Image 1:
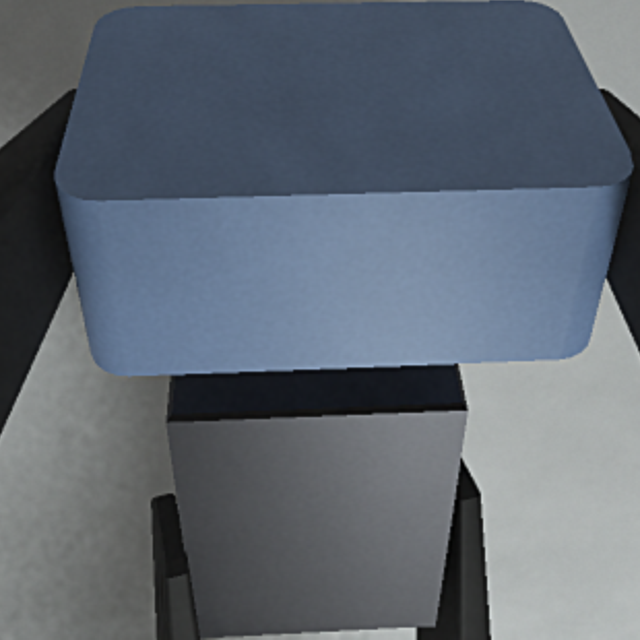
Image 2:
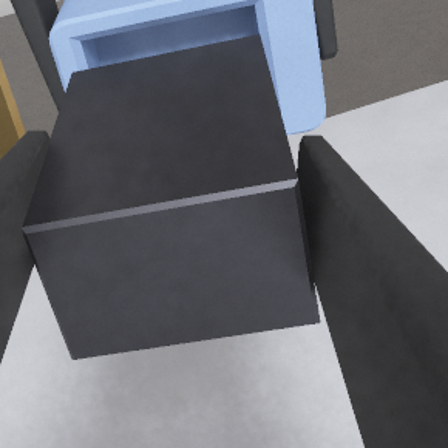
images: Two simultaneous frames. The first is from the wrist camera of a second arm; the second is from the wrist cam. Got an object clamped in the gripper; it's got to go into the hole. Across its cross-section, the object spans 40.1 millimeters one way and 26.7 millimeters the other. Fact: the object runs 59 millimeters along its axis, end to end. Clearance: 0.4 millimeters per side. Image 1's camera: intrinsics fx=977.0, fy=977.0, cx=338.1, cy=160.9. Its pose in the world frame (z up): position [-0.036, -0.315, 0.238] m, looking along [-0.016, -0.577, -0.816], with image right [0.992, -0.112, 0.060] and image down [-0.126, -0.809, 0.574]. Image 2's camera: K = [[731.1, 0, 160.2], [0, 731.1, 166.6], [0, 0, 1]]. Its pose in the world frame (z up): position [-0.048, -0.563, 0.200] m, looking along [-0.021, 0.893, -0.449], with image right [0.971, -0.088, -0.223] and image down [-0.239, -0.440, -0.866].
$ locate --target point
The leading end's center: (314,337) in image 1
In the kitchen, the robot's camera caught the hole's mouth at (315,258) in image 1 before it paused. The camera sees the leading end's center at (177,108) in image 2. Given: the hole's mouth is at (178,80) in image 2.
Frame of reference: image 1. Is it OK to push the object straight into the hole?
Yes. It's lined up and straight, so guide it straight in.
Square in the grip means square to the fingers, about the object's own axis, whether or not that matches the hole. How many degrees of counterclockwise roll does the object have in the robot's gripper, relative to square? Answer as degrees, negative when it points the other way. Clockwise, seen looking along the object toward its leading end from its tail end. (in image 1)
13
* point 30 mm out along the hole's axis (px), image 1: (314,403)
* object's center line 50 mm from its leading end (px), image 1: (313,533)
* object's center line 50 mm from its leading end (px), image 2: (176,245)
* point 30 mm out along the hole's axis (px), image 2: (178,140)
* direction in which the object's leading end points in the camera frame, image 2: [0.03, -0.50, 0.86]
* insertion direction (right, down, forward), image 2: [0.02, -0.50, 0.86]
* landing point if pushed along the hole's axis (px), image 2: (178,80)
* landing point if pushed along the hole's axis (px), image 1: (314,259)
